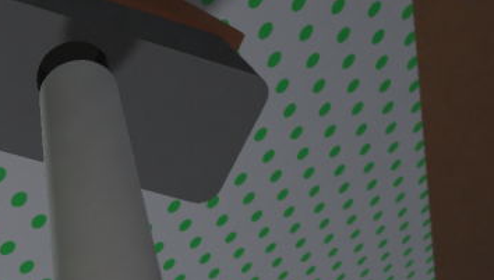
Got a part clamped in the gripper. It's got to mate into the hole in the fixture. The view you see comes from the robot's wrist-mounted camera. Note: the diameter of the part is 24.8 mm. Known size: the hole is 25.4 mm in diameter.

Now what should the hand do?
Tilt the part's back end 3° right and 11° to the near side, pivoting on its leading end. Then slide it straight in.

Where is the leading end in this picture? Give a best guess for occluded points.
(78, 91)

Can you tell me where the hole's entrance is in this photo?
(74, 78)

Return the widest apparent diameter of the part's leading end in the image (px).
65 px

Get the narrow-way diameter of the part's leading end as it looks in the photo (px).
55 px

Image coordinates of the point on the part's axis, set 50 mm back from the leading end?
(93, 193)

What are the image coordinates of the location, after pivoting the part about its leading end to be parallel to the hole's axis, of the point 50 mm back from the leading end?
(96, 160)

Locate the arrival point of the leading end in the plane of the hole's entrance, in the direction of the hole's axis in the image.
(74, 78)
